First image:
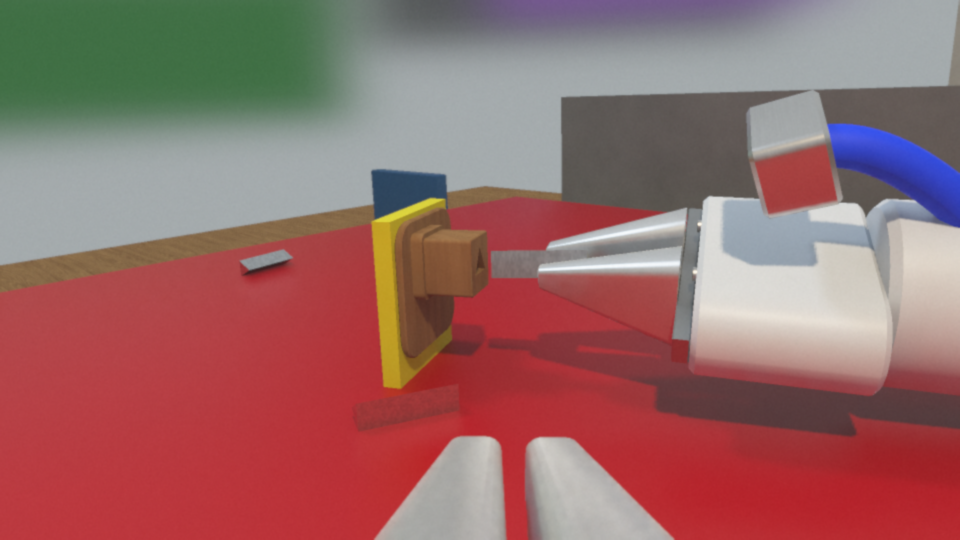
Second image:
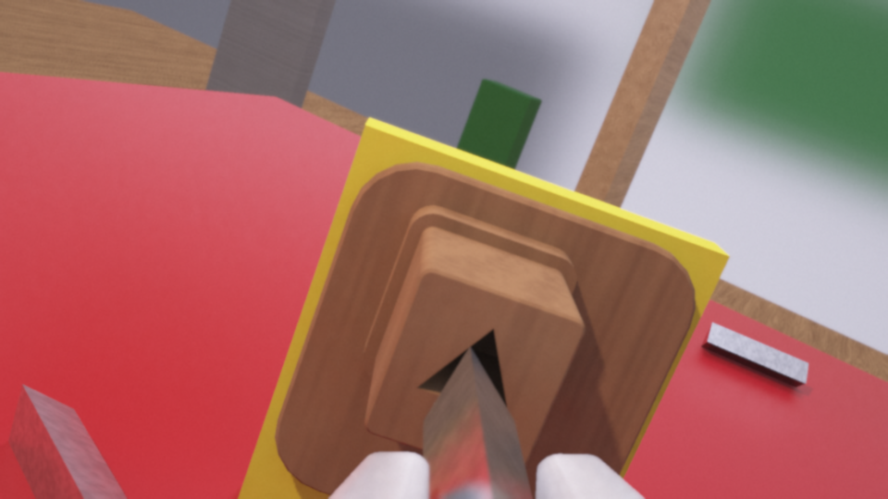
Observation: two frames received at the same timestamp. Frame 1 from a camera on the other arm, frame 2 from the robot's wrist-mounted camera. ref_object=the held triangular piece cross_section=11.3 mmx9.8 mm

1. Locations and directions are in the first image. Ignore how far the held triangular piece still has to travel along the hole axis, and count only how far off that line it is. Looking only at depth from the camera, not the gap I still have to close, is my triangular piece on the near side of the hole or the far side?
It's on the near side.
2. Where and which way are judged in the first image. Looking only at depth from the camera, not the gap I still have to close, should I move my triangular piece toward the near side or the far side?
Toward the far side.
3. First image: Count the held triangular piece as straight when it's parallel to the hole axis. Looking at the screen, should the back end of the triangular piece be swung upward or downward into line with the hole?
downward
